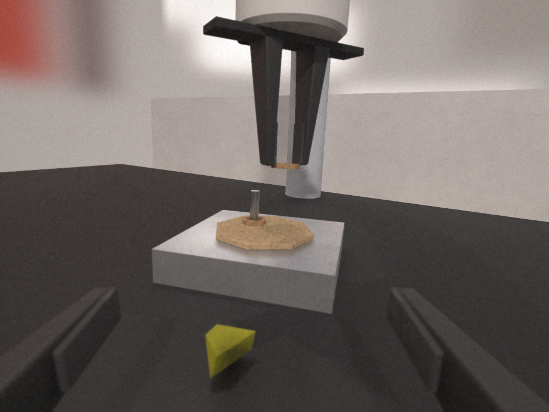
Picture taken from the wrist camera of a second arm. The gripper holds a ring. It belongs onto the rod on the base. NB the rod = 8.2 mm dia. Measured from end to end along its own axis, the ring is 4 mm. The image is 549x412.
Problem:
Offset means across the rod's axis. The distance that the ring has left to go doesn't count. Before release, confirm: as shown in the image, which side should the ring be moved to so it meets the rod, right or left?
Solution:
Left
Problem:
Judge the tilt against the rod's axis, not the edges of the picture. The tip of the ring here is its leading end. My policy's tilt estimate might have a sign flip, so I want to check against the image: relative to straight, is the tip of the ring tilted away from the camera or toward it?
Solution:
The tip is tilted toward the camera.
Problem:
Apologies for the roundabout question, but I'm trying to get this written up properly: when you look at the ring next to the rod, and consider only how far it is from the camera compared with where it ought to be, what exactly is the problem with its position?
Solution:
It's too close to the camera
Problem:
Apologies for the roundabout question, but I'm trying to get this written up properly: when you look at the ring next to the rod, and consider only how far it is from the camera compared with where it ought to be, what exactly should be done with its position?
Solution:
Move it farther from the camera
